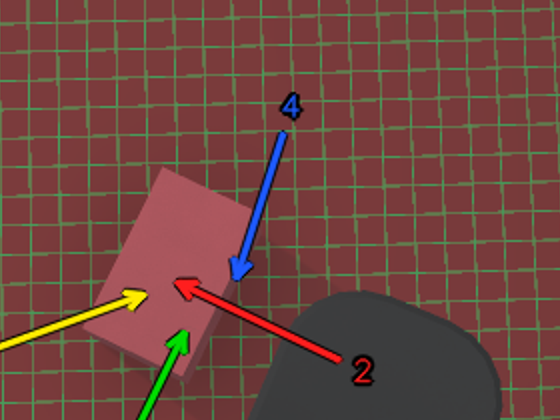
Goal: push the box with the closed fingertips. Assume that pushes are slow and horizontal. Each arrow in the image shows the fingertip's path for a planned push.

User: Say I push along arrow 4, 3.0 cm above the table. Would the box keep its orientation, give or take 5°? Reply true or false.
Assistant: false

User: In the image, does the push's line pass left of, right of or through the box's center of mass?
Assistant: Right of it

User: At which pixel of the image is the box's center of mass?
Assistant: [175, 279]

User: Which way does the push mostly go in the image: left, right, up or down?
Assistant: down
